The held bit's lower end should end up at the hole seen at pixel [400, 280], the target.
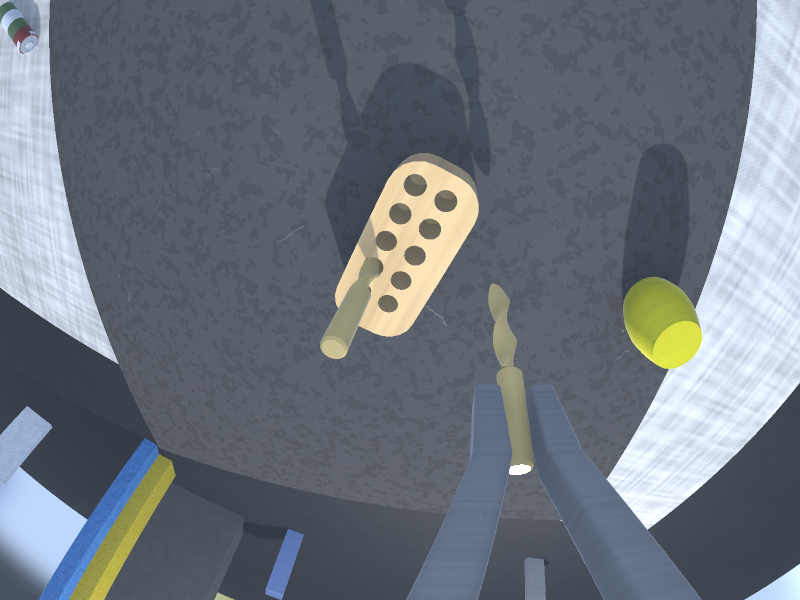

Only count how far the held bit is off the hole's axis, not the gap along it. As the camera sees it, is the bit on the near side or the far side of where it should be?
the near side
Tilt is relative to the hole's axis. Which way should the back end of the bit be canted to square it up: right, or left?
It should be canted left.
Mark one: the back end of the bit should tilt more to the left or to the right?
left
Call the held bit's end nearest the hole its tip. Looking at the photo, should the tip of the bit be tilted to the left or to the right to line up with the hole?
To the right.
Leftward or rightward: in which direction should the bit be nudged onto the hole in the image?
Leftward
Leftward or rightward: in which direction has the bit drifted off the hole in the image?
Rightward
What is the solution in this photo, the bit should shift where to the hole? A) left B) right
A
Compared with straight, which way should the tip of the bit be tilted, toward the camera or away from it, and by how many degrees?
Away from the camera, 11°
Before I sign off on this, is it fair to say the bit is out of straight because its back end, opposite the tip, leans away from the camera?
Yes
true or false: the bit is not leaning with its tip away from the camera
true
